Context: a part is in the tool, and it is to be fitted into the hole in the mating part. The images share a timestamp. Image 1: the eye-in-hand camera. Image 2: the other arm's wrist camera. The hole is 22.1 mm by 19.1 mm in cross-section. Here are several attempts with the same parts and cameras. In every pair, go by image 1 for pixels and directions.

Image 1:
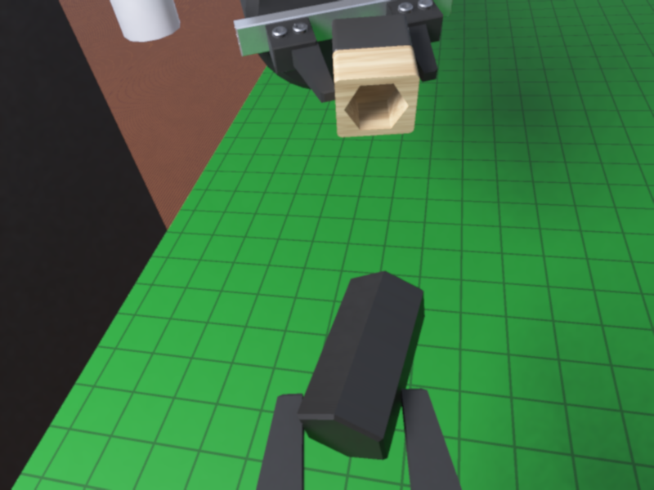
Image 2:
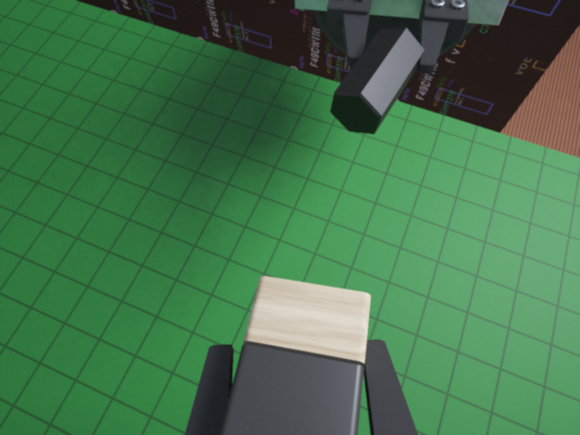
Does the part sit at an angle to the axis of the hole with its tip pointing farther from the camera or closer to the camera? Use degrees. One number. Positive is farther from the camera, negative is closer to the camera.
8.3
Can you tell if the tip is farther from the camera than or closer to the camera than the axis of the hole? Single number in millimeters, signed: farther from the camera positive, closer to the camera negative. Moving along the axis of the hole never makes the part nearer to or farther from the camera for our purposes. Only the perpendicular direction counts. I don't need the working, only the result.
-0.7
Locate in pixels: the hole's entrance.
(376, 107)
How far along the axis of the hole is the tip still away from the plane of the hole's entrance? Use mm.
73.3 mm

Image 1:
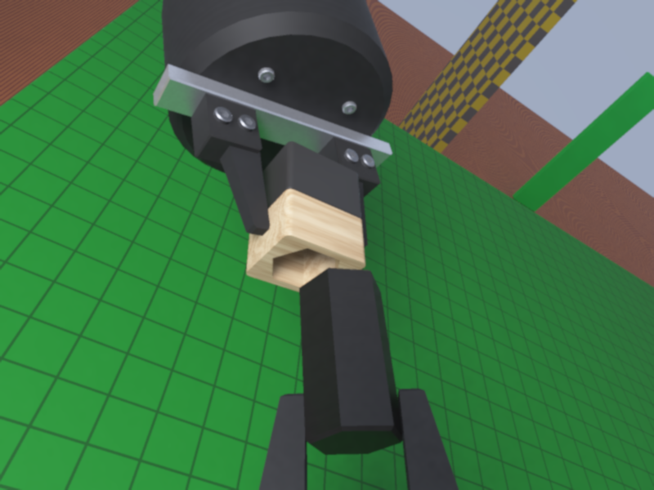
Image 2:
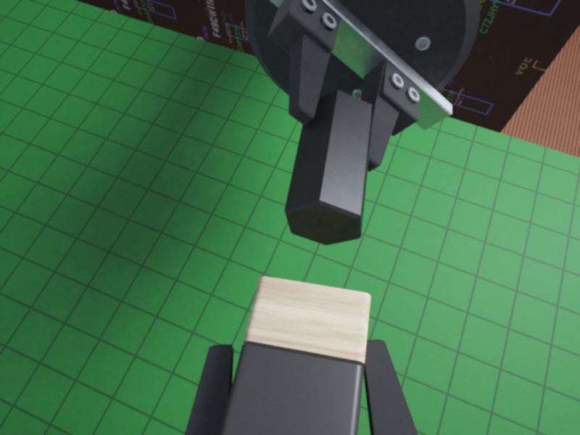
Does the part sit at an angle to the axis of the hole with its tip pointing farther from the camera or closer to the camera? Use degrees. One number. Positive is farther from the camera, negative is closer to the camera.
2.0
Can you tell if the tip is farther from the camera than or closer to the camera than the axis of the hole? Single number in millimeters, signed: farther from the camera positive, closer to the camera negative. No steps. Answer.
-13.2
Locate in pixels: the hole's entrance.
(305, 269)
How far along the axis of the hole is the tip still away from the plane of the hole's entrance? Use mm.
14.1 mm

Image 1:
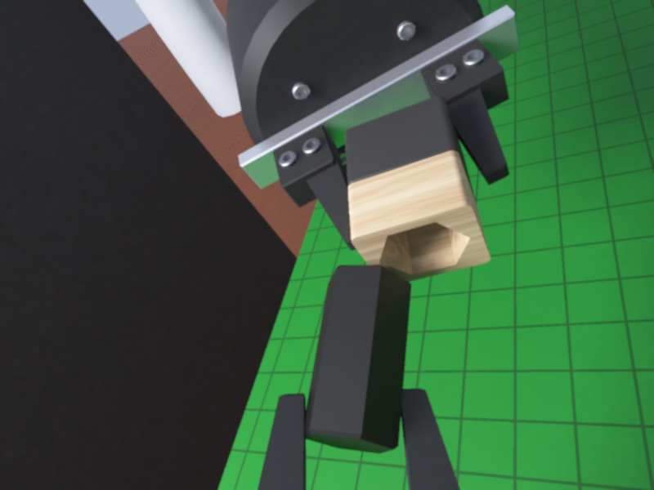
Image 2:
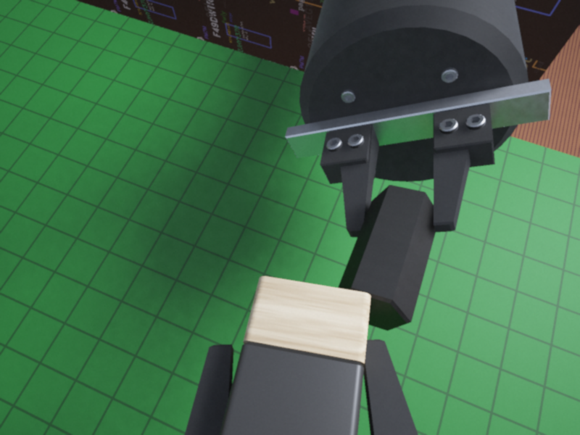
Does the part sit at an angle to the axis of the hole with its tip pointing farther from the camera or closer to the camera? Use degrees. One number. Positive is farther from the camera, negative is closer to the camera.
-3.8
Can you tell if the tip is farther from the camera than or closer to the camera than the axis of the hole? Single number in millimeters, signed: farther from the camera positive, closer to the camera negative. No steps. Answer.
7.6
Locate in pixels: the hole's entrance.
(423, 250)
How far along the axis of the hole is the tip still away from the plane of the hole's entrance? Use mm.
2.1 mm
